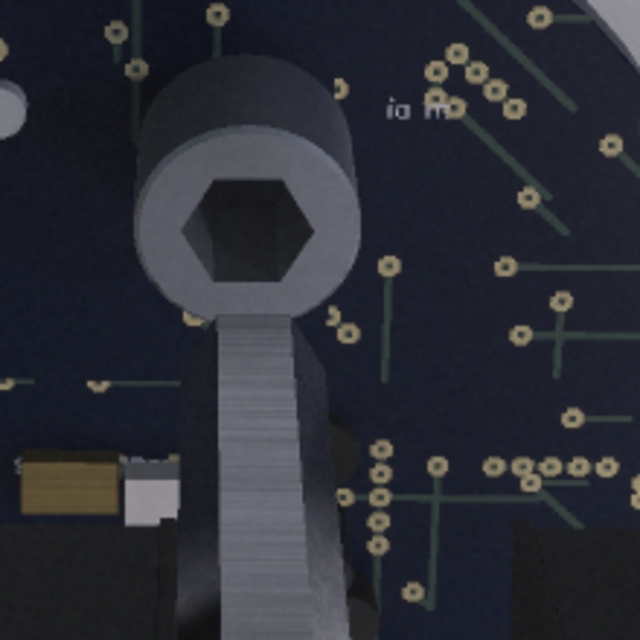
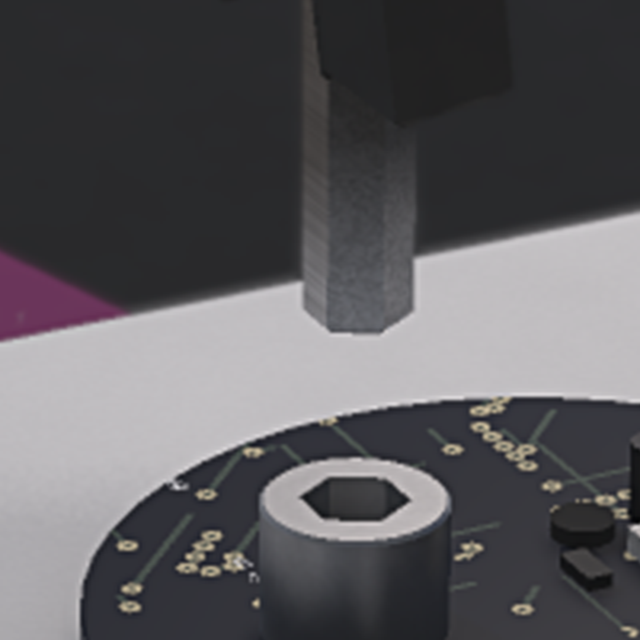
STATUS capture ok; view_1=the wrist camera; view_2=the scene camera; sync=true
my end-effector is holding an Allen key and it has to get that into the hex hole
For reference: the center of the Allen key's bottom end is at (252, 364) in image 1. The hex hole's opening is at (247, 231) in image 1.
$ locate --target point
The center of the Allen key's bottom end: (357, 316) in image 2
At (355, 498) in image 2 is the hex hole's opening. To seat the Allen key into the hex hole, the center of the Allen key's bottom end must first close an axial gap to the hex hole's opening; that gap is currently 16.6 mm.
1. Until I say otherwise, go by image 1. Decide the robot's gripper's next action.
It's lined up and straight, so slide it straight in.
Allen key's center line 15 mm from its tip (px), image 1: (258, 511)
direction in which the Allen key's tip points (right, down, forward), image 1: [0.00, -0.31, 0.95]
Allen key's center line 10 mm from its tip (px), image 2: (358, 202)
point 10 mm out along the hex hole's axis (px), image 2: (356, 389)
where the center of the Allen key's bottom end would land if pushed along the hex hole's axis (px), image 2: (355, 498)
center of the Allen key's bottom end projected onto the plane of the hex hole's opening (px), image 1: (247, 231)
